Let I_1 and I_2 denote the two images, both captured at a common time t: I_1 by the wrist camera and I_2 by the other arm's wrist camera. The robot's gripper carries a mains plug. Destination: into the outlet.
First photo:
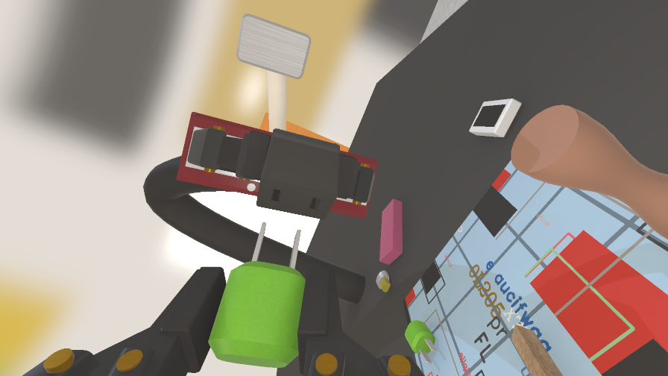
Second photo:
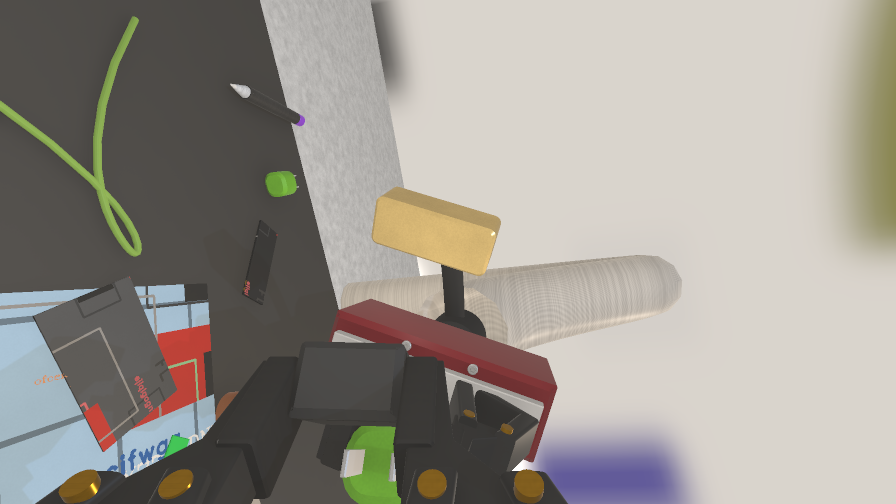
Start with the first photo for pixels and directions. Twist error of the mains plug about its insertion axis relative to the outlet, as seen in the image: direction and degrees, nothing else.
counterclockwise 2.0°
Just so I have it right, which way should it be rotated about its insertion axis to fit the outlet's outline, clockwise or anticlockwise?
Clockwise
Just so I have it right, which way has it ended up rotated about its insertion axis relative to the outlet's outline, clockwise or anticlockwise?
Anticlockwise
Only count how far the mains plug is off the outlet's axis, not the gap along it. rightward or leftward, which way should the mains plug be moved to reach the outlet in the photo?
rightward
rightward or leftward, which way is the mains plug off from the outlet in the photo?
leftward
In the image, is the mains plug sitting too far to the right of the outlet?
No
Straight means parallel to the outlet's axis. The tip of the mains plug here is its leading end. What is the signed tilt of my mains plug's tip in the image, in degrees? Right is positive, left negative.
2.0°
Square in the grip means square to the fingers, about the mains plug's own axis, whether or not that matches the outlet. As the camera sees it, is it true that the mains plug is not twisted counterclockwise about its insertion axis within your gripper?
Yes
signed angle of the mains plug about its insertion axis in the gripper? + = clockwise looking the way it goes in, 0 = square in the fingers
+15.4°
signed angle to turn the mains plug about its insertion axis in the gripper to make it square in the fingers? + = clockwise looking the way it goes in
-15.4°
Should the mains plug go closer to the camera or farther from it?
Closer
